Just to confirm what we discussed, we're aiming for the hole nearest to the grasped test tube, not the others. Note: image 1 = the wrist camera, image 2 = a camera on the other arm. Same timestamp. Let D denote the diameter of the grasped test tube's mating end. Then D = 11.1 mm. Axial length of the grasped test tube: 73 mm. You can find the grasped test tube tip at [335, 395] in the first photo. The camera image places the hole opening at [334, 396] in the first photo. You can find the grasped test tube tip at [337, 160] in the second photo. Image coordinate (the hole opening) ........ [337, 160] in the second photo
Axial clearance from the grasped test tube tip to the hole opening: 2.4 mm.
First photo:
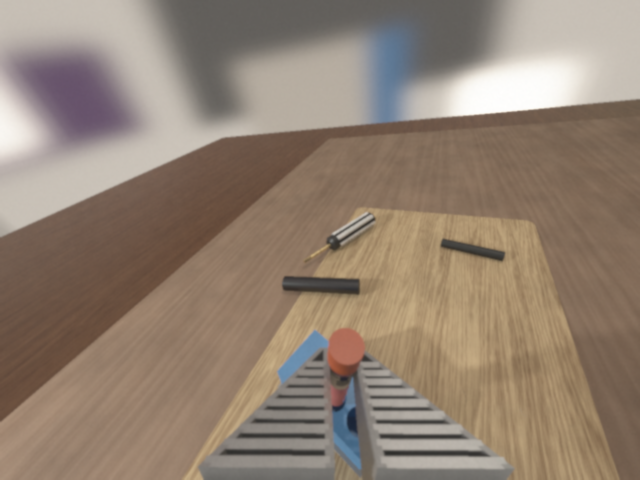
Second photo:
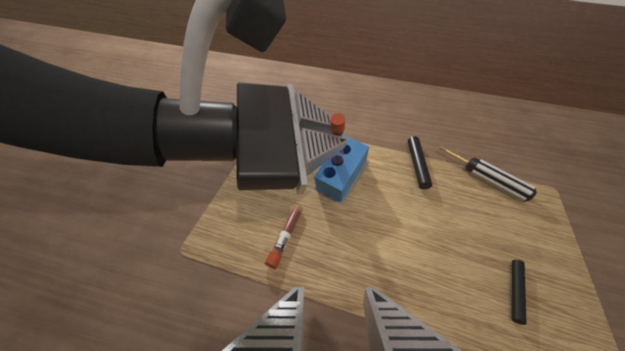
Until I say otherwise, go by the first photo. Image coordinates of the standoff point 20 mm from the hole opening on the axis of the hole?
[335, 387]
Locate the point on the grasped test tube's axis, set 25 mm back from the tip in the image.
[338, 382]
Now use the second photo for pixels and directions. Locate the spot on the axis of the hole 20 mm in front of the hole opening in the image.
[337, 151]
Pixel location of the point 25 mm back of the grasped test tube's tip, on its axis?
[337, 148]
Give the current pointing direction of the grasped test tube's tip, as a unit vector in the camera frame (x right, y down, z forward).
[0.09, 0.45, 0.89]
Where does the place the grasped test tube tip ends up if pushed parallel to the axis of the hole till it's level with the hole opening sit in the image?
[337, 161]
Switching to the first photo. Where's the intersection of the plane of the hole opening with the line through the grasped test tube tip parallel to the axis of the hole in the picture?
[335, 396]
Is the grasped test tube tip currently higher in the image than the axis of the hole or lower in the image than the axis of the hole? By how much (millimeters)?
higher, 0.4 mm
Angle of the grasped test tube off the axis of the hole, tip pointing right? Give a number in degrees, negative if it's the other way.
0
